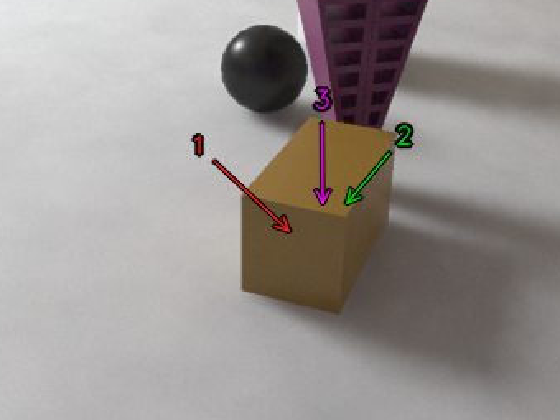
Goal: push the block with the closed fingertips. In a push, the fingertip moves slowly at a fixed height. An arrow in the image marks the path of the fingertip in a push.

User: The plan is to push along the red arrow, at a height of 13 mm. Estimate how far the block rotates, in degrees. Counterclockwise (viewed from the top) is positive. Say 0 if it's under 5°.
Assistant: 30
